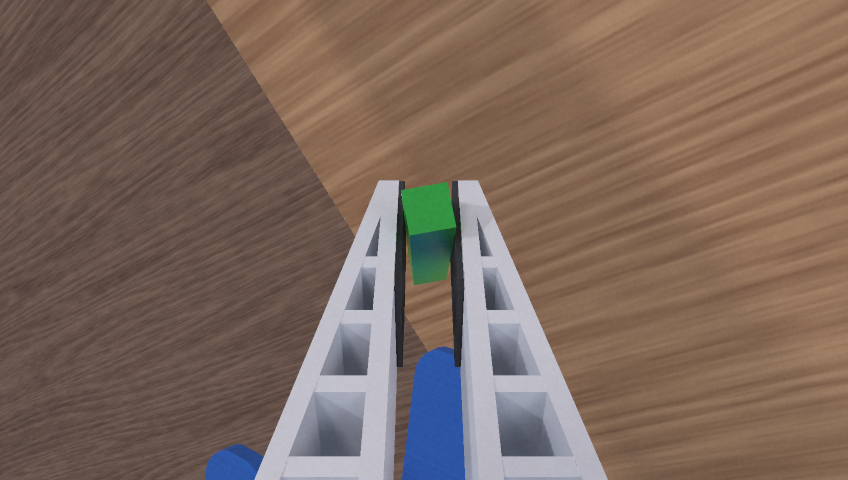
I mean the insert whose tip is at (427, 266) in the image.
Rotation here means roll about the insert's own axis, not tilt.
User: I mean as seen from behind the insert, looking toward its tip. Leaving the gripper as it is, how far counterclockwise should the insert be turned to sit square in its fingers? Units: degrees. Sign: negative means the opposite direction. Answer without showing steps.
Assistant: -10.5

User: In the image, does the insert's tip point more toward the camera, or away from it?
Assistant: Away
